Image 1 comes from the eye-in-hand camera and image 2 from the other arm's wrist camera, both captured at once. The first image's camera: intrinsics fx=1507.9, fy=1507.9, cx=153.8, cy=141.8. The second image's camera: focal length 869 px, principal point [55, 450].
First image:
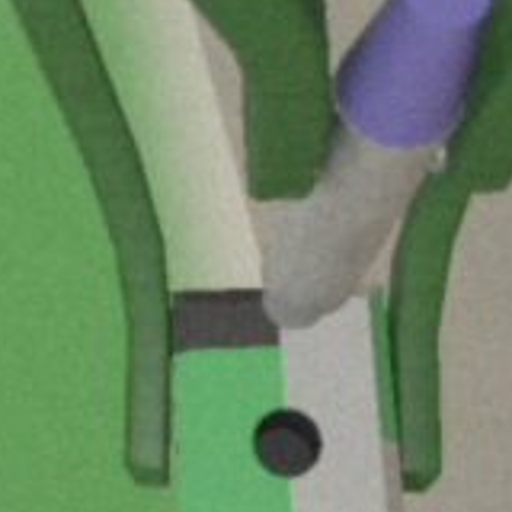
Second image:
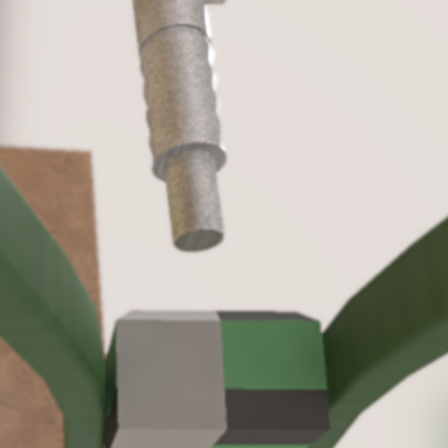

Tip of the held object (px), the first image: [293, 300]
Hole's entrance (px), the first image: [287, 442]
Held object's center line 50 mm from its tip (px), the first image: [383, 119]
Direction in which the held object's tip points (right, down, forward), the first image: [-0.05, 0.38, 0.92]
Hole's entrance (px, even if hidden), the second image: [190, 356]
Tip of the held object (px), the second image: [198, 241]
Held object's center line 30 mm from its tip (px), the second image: [173, 44]
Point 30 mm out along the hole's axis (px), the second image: [181, 169]
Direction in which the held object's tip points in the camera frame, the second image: [0.08, 0.97, -0.23]
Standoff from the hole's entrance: 11 mm
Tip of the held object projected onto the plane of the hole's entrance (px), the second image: [203, 320]
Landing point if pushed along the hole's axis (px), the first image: [287, 327]

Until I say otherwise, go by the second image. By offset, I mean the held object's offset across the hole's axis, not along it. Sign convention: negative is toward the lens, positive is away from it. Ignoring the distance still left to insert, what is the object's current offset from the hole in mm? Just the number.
-13

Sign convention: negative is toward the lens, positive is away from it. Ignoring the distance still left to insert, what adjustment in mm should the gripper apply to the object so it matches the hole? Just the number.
13

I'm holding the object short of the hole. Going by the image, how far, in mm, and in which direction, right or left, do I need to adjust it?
2 mm, left

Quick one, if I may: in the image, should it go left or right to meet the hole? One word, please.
left
